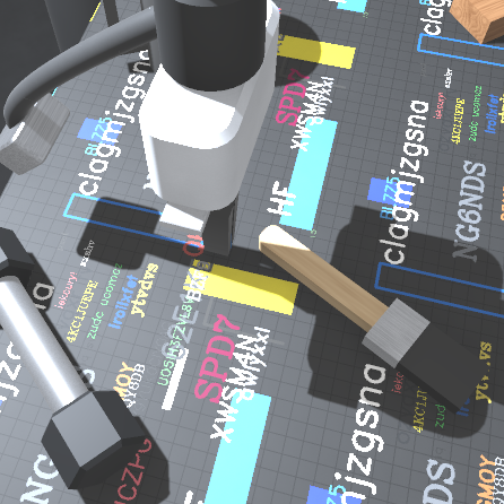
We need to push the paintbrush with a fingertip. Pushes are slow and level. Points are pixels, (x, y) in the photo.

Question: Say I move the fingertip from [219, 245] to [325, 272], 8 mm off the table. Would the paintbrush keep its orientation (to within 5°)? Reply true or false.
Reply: false
